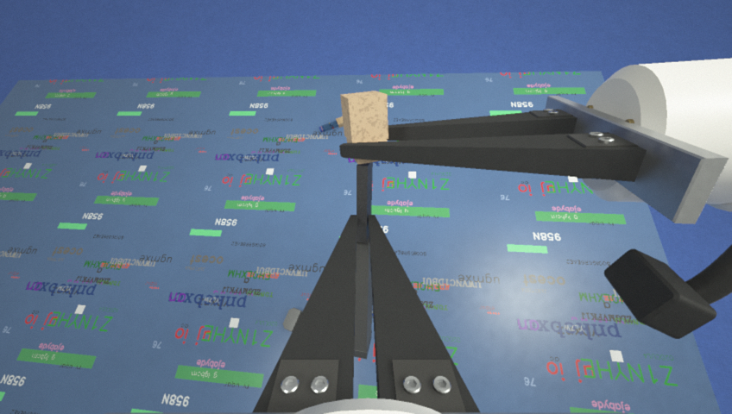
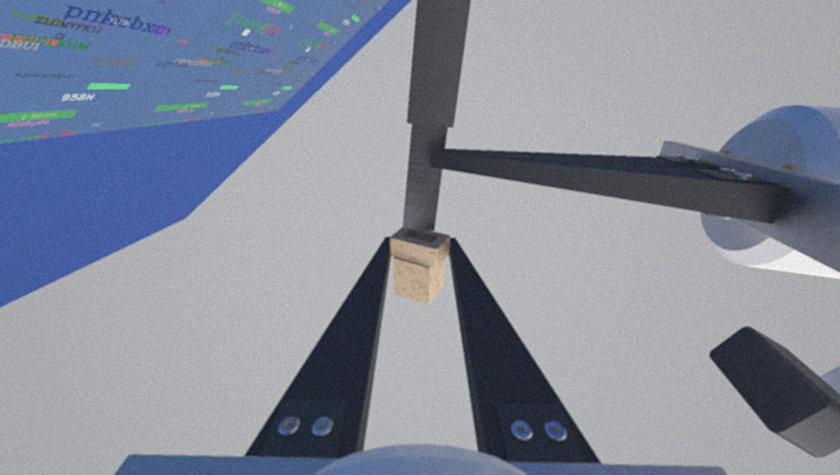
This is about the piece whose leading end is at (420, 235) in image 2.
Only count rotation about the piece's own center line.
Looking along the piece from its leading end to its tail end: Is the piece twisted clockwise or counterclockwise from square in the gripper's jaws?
clockwise

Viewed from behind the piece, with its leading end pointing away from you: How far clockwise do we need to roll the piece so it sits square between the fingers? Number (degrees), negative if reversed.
+27
